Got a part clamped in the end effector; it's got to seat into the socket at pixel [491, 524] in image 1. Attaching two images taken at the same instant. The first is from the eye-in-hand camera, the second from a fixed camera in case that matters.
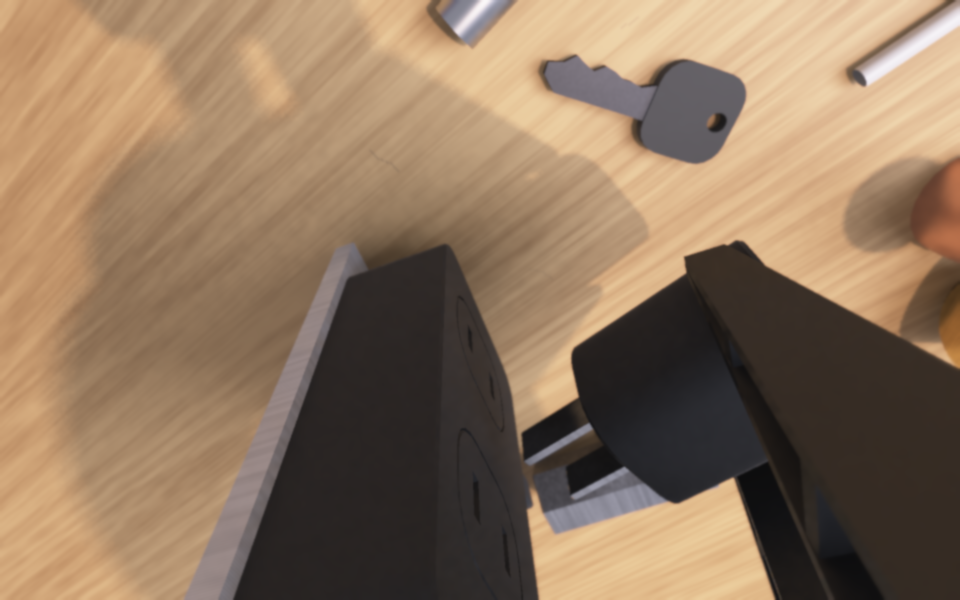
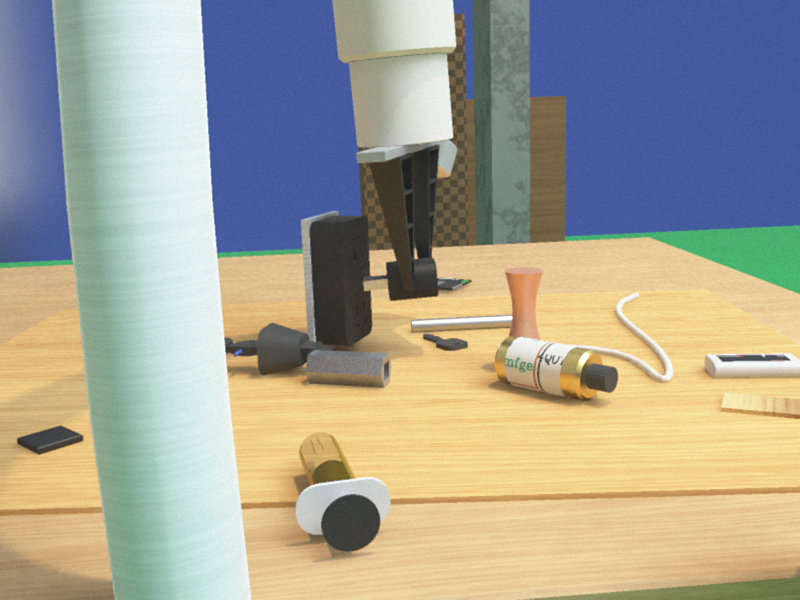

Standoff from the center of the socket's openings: 7.3 mm
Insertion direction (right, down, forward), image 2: [-0.94, -0.04, 0.34]
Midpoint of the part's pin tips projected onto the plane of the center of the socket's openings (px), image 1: [507, 477]
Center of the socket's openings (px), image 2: [358, 253]
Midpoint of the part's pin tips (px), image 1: [546, 467]
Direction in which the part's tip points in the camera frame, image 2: [-0.99, 0.10, -0.03]
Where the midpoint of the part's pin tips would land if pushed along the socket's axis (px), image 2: [352, 283]
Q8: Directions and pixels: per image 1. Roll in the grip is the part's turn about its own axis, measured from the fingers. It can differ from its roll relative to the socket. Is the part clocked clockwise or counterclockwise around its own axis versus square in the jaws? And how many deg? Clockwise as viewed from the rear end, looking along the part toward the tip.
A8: 0 deg
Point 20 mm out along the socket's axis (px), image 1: [631, 488]
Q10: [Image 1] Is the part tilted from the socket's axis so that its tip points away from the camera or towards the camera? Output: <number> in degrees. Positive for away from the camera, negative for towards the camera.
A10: +20
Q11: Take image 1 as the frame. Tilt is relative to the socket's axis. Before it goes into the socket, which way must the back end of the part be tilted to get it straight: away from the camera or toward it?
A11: The back end must be tilted 20° away from the camera.
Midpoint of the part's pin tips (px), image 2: [362, 284]
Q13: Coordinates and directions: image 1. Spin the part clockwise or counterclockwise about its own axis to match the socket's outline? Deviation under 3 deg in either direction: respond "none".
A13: none
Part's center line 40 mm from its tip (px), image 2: [424, 277]
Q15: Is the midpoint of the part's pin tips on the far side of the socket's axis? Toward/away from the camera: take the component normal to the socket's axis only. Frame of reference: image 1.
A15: Yes
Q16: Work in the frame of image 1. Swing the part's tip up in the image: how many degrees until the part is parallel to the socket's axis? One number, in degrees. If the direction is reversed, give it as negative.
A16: +12
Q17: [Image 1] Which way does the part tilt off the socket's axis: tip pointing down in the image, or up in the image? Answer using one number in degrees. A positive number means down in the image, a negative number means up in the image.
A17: +12
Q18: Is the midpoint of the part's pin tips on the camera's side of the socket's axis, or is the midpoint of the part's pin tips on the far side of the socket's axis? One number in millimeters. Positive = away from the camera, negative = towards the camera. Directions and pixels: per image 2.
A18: -8.3
